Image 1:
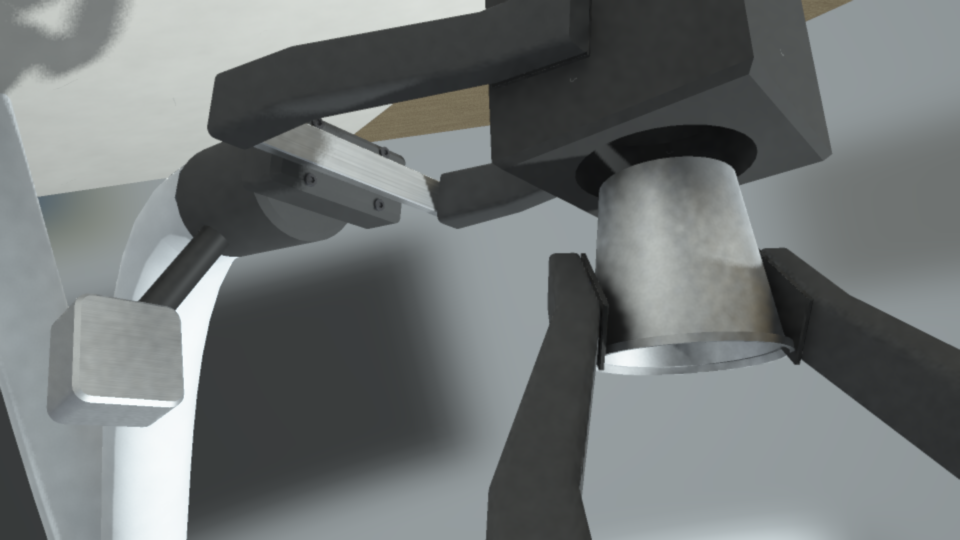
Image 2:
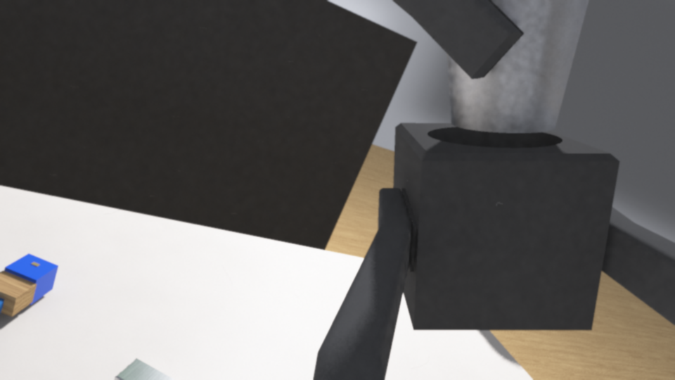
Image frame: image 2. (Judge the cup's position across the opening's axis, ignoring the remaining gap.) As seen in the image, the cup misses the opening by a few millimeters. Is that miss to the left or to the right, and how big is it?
To the right, 3 mm
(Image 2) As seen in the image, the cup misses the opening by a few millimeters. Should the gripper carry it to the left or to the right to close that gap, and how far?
To the left, 3 mm
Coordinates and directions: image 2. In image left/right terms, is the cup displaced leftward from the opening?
No
